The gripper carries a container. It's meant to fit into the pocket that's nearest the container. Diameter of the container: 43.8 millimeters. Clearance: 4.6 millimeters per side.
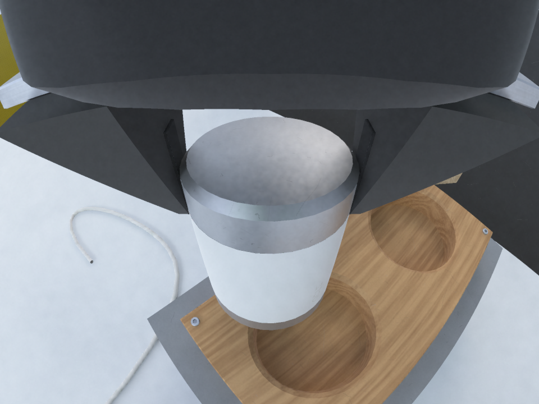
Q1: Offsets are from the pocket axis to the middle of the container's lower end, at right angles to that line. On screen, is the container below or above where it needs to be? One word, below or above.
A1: above
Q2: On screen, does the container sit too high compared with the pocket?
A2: Yes
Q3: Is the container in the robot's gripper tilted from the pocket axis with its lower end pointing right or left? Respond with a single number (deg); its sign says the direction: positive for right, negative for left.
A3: -3
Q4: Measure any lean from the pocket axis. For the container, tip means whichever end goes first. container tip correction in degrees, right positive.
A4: 3
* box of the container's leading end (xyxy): [219, 241, 319, 326]
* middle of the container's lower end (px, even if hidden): (269, 280)
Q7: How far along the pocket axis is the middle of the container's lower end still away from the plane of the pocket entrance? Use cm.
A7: Can't tell exactly from nearly end-on: probably 0.50 to 1.80 cm. A side view would settle it.
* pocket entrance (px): (316, 331)
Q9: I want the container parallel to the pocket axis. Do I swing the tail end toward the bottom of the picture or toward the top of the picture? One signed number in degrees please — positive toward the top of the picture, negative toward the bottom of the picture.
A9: -11
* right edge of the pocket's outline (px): (377, 325)
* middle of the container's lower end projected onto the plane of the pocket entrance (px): (271, 290)
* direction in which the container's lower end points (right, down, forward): [0.00, 0.75, 0.67]
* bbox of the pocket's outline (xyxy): [252, 274, 377, 393]
